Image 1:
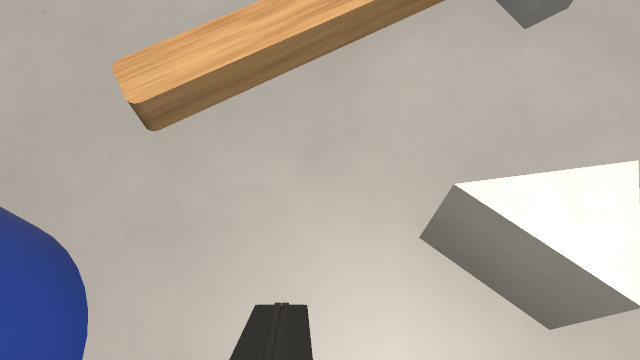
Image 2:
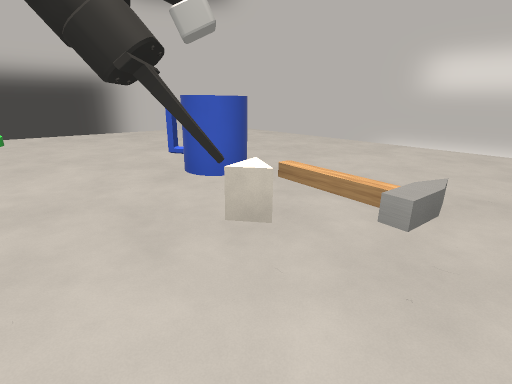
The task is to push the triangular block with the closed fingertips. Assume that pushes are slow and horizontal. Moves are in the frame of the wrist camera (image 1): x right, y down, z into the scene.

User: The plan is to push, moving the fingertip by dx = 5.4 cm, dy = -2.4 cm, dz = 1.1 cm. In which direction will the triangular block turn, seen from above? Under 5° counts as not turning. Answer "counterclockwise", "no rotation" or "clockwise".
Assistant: clockwise
